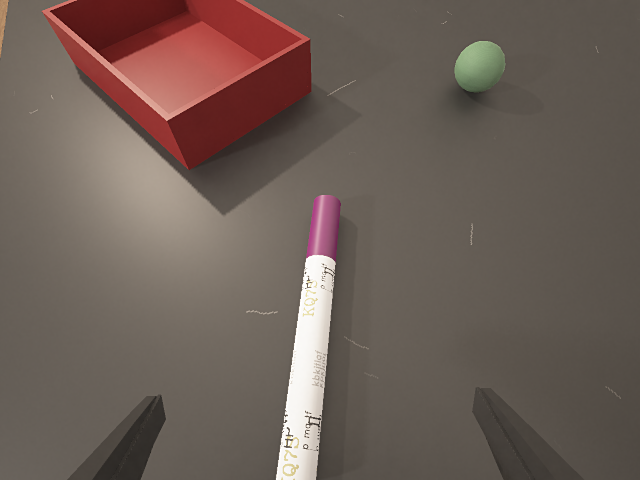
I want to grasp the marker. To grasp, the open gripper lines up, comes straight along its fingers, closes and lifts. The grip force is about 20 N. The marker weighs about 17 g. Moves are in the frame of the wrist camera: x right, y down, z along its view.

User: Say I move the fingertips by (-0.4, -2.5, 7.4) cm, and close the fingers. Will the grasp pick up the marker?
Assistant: No.

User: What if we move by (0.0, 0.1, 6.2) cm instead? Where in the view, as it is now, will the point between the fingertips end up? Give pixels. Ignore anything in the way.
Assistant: (319, 345)

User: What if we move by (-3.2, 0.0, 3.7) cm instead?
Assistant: (238, 362)
